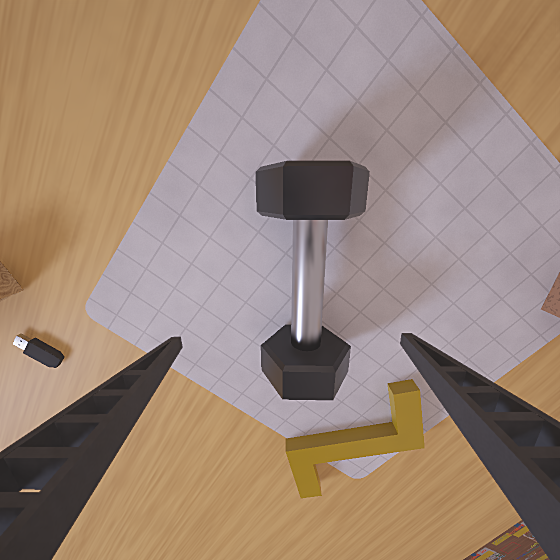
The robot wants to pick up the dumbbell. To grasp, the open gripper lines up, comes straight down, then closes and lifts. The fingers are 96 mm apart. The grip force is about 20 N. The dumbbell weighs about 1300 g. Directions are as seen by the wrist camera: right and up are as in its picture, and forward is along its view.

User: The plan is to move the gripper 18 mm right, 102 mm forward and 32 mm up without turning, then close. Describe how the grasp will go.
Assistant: It's held firmly, and lifts cleanly.

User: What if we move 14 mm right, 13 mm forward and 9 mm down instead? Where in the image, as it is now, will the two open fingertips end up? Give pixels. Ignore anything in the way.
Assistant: [220, 354] and [417, 351]

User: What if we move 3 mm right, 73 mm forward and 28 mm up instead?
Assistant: [225, 279] and [356, 276]

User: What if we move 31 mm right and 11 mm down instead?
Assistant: [252, 365] and [473, 363]

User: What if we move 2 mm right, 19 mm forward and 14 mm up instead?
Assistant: [199, 306] and [385, 302]

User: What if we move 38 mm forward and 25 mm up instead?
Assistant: [207, 285] and [368, 281]

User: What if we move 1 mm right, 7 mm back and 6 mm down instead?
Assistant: [177, 359] and [411, 356]

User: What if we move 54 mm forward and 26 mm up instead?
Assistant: [214, 281] and [360, 278]

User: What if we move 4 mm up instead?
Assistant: [181, 333] and [400, 329]
